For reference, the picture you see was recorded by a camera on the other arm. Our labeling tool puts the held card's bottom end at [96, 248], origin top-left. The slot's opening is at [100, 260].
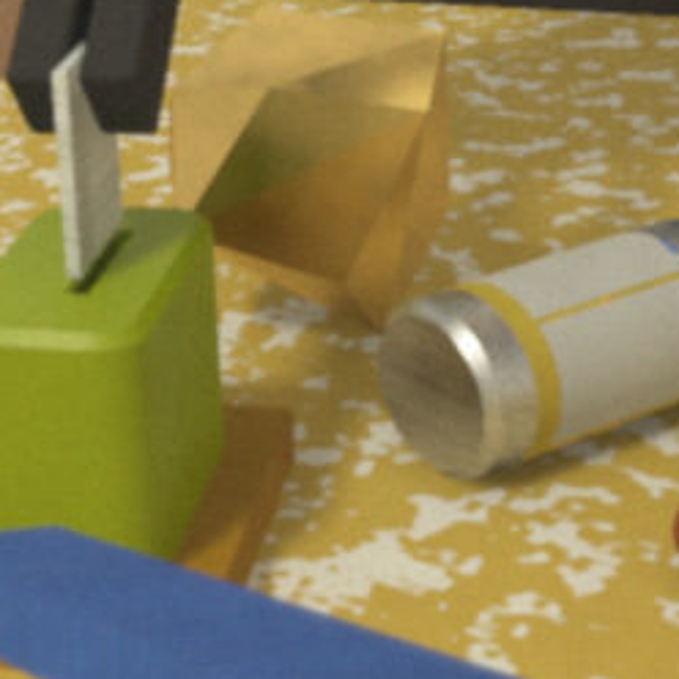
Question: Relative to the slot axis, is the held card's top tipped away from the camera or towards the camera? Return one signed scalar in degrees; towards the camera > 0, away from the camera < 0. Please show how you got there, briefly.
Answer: If it were straight, the held card would be seen about 68° from end-on
It's seen about 68° from end-on
Its top leans 68 - 68 = 0°
=> 0
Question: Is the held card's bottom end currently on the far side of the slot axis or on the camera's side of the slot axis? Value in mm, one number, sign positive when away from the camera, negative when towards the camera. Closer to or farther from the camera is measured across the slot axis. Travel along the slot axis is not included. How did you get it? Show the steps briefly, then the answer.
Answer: Leading end at [96, 248], slot at [100, 260]
Gap along the axis ≈ 1.7 mm
Pushed straight in, it lands at [97, 259]
Its miss has a component of 1.7 px away from the camera
Scale that way ≈ 2.43 px/mm
Offset = 1.7 / 2.43 = 0.7 mm
=> 0.7
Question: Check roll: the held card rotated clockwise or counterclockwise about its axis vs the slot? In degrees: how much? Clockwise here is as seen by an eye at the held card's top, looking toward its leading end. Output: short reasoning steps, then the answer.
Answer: Across its leading end, its midline runs from [89, 248] to [102, 249]
Matched to the slot, that would run from [89, 248] to [102, 249]
So it's rolled about 0°
=> 0°
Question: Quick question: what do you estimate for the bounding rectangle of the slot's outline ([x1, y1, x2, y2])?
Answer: [70, 231, 129, 292]
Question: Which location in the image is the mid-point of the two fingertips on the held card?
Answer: [81, 107]
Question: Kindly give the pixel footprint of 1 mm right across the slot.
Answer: 6.5
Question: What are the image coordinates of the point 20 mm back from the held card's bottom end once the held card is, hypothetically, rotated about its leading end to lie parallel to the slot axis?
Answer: [86, 125]
